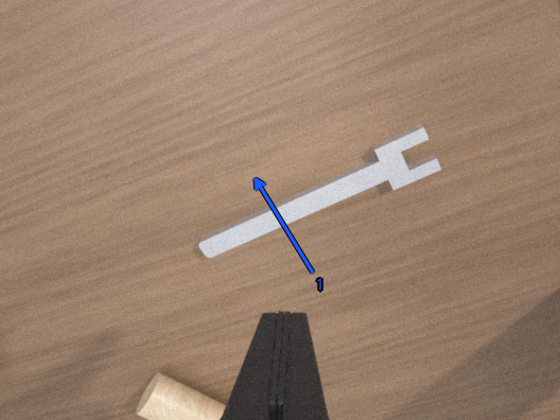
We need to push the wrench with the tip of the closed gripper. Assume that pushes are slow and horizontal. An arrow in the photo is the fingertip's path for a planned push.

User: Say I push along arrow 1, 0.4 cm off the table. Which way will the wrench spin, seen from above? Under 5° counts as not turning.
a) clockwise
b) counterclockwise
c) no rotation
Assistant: a
